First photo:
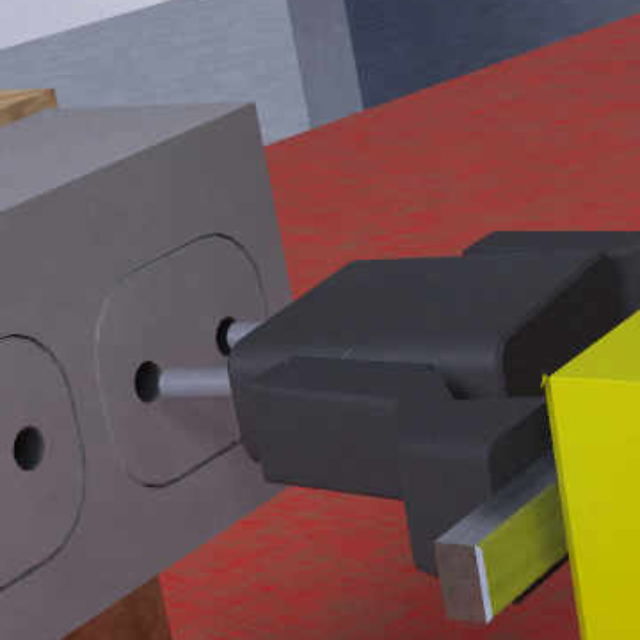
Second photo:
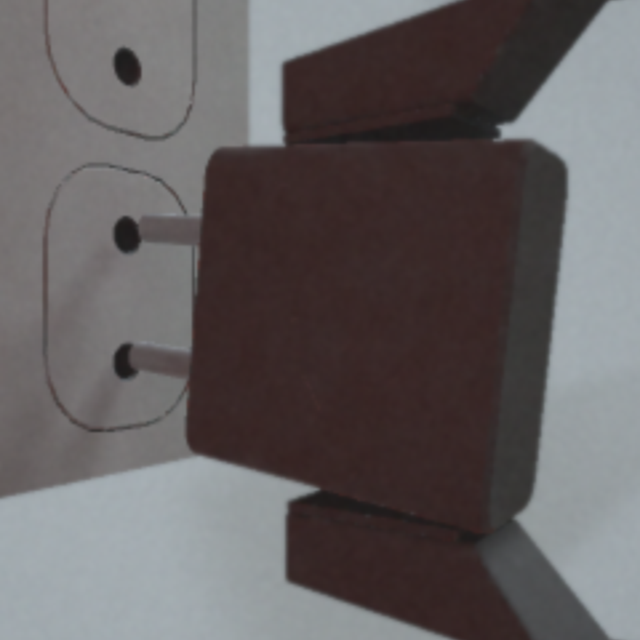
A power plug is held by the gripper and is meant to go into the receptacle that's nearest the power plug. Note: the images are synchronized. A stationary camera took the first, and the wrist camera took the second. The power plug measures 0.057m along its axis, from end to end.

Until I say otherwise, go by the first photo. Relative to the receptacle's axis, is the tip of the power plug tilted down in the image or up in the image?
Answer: Down

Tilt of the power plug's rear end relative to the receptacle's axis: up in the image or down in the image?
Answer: Up

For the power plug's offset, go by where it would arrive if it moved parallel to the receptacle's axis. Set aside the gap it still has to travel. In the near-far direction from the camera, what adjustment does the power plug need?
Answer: Move it farther from the camera.

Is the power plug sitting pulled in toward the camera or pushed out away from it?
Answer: Pulled in toward the camera, 1.0 mm.

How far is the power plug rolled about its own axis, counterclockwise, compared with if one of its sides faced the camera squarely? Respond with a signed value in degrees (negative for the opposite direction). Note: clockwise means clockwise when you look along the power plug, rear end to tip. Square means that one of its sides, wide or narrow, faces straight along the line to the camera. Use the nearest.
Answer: 20

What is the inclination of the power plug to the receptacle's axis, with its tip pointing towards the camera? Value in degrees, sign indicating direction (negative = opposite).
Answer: 6

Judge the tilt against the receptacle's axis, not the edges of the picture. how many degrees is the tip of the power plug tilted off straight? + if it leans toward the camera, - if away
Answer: +6°

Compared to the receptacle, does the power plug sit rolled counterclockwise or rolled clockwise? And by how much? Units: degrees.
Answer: 1 degree counterclockwise
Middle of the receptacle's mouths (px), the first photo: [189, 358]
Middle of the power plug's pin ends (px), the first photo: [199, 360]
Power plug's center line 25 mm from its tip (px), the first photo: [354, 356]
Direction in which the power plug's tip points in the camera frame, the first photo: [-0.91, 0.03, 0.41]
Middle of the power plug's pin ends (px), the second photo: [141, 291]
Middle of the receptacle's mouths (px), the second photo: [127, 298]
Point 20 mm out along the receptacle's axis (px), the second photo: [232, 296]
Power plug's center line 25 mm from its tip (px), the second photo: [280, 308]
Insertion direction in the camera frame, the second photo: [-0.81, 0.00, 0.59]
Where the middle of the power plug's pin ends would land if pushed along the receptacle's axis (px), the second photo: [128, 292]
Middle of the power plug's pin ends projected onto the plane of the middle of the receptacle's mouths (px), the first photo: [184, 359]

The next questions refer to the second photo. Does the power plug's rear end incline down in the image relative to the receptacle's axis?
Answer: Yes
